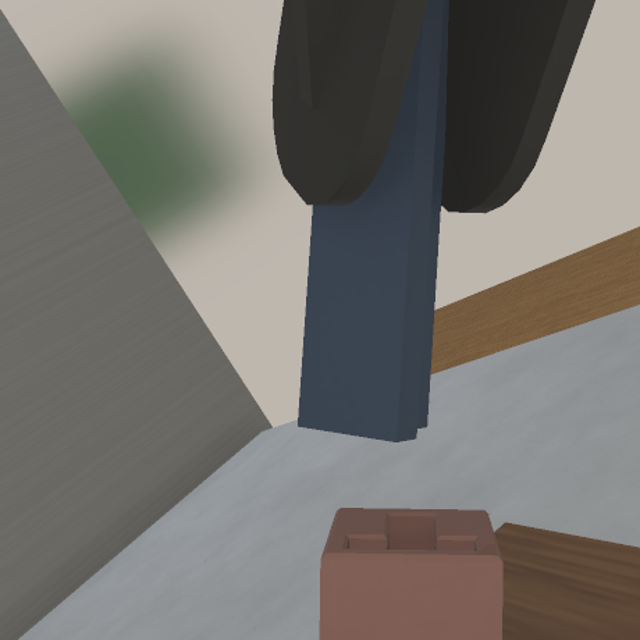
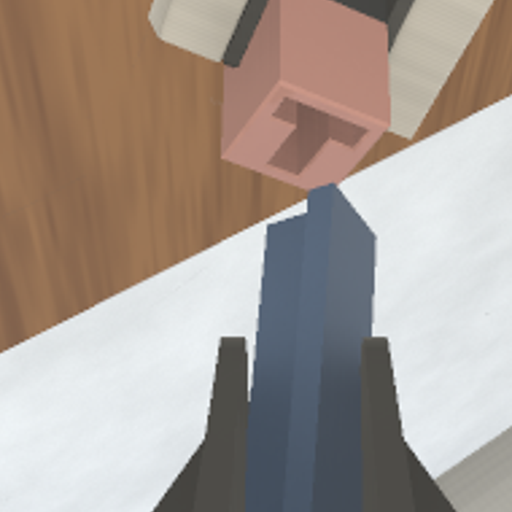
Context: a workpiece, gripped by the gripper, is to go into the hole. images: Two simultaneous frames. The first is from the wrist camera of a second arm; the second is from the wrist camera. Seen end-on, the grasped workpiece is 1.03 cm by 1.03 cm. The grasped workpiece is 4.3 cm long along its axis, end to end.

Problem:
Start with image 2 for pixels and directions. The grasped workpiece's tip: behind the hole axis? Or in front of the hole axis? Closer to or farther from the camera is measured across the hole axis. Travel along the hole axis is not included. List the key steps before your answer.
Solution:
Image 2: tip at [315, 222], hole at [304, 144]
Image 1: tip at [379, 429], hole at [412, 529]
Let g be the gap along the axis, d the offset away from image 2's camera, and s the offset to the right in image 2
s ≈ 1.1 mm
In image 2 it looks 8.7 mm out along the axis: 0.73 g + 0.68 d = 8.7
In image 1 it looks 8.5 mm out along the axis: 0.96 g + 0.24 d - 0.14 s = 8.5
Solving: g = 7.9 mm, d = 4.3 mm
So: behind
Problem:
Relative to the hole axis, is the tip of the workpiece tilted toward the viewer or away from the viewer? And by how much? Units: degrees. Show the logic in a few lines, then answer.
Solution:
If it were straight, the workpiece would be seen about 50° from end-on
It's seen about 50° from end-on
Its tail end leans 50 - 50 = 0°
So: 0°
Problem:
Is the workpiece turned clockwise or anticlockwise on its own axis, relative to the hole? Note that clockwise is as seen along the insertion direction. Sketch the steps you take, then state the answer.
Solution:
Across its tip, its midline runs from [275, 234] to [355, 210]
Matched to the hole, that would run from [293, 246] to [338, 197]
So it's rolled about 32° clockwise
So: clockwise
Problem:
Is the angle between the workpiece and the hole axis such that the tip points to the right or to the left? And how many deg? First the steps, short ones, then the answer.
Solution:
Tip at [315, 222]
30 mm back along its center line: [297, 450]
If it were straight, that would be at [316, 450]
The difference has a component of 18.5 px to the left
At about 9.81 px/mm, that's 18.5 / 9.81 = 1.9 mm
Its tail end leans asin(1.9 / 30) = 4° that way, so its tip points to the right
So: 4° right
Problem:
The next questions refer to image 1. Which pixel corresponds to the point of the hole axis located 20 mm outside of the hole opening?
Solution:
[414, 295]
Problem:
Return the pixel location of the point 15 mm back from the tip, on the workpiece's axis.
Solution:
[389, 261]
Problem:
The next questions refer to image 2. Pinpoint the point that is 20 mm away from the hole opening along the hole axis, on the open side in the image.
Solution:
[304, 284]
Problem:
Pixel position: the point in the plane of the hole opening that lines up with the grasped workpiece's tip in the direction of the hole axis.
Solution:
[314, 169]
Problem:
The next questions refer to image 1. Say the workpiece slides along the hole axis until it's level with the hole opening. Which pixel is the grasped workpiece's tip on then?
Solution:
[377, 519]
